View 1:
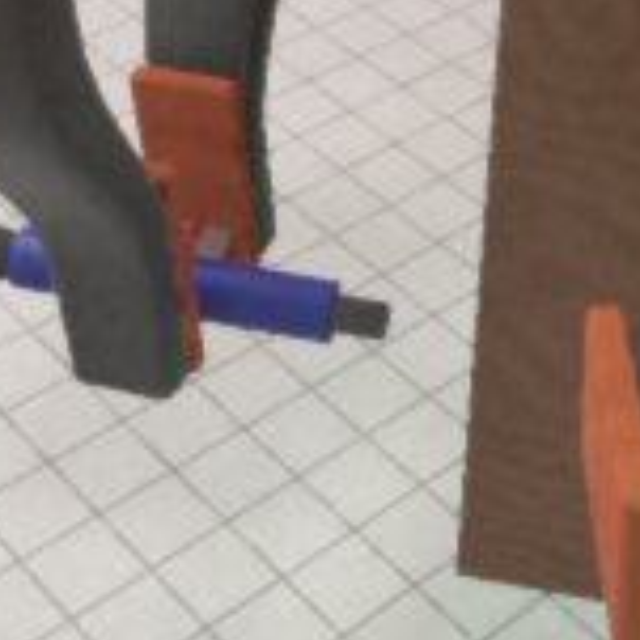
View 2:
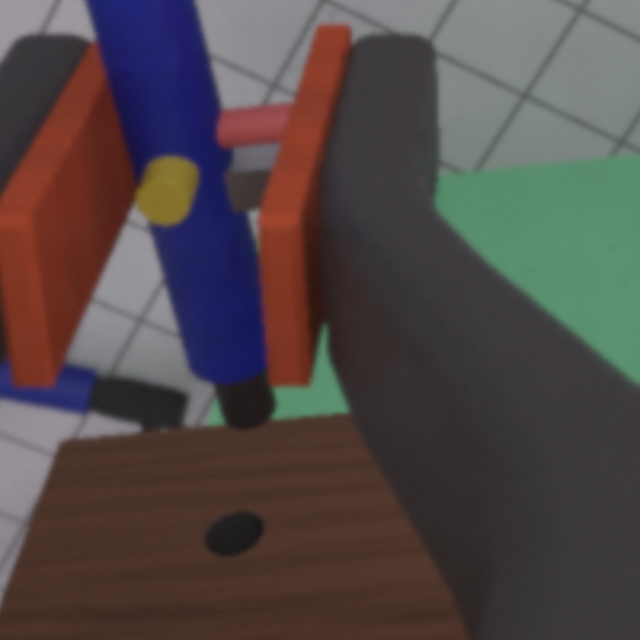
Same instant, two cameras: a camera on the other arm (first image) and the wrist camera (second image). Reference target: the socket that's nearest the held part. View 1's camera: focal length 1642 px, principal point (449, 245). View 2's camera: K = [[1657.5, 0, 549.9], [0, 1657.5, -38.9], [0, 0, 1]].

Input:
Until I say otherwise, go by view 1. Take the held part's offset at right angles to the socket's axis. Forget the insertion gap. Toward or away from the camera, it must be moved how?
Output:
Toward the camera

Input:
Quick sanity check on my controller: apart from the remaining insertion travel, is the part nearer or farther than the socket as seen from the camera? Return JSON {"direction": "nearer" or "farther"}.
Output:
{"direction": "farther"}

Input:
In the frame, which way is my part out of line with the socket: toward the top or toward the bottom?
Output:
top

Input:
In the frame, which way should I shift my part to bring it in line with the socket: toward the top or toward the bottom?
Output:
bottom

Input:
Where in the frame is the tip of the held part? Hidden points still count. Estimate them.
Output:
(387, 322)

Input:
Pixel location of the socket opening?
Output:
(493, 365)

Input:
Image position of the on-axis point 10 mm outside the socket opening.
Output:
(393, 348)

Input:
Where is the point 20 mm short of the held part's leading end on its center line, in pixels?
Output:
(196, 288)

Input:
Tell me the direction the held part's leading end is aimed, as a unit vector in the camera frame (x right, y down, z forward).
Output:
[0.98, 0.17, -0.11]

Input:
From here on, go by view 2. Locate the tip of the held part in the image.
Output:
(250, 411)

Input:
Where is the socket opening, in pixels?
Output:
(234, 533)

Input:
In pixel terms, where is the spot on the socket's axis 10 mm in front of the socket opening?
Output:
(206, 431)

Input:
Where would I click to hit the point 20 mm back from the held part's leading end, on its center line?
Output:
(189, 182)

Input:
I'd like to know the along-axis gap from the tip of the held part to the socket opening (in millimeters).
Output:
11

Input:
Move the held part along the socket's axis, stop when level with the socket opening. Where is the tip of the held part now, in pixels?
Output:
(280, 529)

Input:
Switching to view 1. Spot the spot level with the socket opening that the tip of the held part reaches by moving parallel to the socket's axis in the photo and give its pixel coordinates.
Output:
(499, 341)

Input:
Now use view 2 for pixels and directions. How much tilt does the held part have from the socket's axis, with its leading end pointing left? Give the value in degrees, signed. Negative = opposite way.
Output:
-0.3
